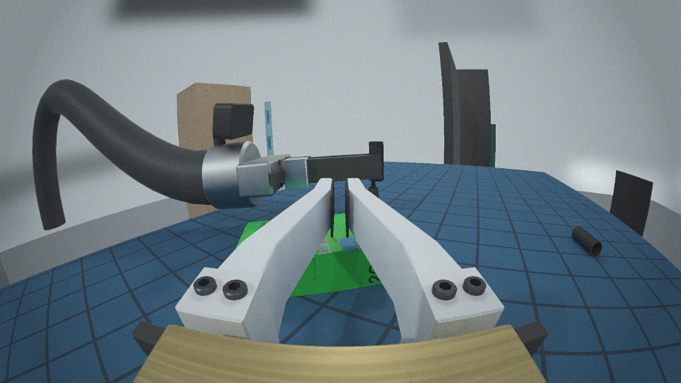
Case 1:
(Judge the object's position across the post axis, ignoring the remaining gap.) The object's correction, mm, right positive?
-3.4 mm
